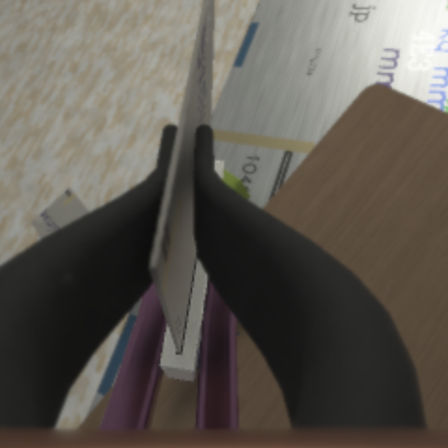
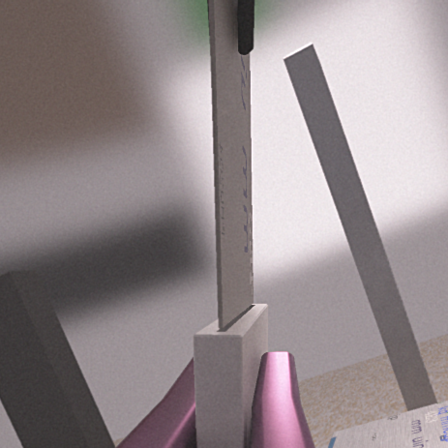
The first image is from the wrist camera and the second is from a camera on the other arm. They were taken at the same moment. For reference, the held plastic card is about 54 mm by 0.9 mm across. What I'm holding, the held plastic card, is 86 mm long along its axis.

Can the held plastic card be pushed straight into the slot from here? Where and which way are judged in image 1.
Yes. It's lined up and straight, so guide it straight in.
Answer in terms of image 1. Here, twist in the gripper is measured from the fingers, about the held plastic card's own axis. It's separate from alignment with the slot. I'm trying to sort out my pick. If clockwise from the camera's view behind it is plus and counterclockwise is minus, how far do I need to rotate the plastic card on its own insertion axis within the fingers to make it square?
-8.1°
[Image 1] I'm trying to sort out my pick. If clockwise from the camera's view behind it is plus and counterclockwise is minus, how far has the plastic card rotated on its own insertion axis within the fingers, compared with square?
8.1°
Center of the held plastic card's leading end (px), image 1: (194, 253)
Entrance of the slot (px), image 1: (194, 253)
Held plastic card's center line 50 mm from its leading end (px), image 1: (192, 185)
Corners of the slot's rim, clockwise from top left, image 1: (205, 170), (211, 171), (182, 352), (175, 351)
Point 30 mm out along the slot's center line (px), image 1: (194, 219)
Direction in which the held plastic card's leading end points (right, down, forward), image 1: [-0.02, 0.49, 0.87]
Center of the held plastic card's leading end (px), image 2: (240, 313)
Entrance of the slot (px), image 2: (240, 315)
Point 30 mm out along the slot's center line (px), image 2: (238, 187)
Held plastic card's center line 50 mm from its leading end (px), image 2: (235, 92)
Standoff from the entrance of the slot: 0.5 mm
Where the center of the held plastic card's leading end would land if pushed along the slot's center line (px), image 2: (240, 315)
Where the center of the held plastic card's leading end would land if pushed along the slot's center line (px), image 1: (194, 253)
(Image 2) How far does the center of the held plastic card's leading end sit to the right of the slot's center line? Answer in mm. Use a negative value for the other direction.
-0.1
